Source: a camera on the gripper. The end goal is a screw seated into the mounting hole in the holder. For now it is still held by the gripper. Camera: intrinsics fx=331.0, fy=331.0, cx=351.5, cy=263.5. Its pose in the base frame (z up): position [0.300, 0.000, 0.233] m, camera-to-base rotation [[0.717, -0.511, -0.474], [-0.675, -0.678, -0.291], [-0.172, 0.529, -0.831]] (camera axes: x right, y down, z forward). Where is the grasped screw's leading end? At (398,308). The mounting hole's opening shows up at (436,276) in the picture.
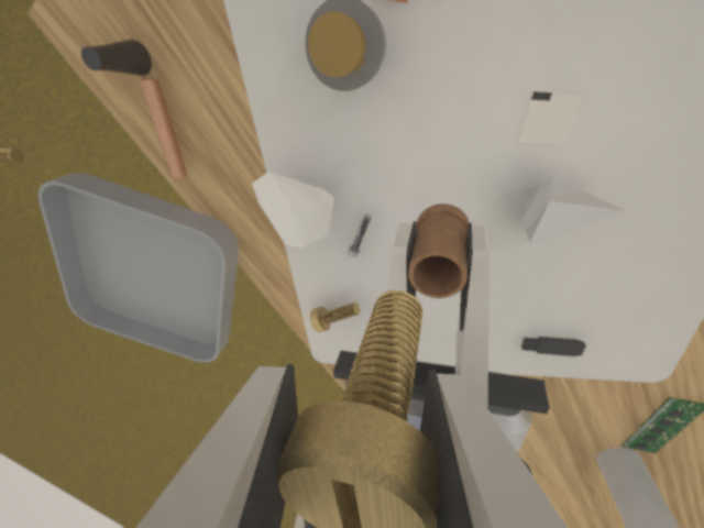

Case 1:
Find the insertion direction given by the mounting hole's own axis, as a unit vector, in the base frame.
[0.07, -0.07, -1.00]
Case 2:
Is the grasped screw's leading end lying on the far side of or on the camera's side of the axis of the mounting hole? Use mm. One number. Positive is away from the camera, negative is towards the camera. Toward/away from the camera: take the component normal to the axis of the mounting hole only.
-1.2
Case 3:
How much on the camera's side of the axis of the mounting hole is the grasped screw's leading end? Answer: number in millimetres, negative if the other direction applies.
1.2
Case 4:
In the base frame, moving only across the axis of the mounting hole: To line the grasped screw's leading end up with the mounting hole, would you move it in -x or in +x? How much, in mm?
+x, 4.9 mm
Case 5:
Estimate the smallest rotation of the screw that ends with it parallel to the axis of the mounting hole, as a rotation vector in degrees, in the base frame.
[0, 0, 0]
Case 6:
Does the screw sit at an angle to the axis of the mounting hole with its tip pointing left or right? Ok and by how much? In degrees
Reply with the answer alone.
0 degrees
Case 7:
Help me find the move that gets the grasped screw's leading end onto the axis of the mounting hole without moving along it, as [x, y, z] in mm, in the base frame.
[4.9, -6.6, 0.8]
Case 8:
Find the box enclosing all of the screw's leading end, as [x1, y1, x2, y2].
[375, 289, 422, 327]
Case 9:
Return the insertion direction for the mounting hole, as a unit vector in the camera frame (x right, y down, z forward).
[0.27, -0.52, 0.81]
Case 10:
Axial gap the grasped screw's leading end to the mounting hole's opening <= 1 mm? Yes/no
no
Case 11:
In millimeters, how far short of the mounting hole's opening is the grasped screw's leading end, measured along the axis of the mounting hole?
18.9 mm
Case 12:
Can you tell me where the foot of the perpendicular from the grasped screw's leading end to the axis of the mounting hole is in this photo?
(432,319)
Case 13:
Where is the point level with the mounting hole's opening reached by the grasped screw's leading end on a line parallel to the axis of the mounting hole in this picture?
(408,267)
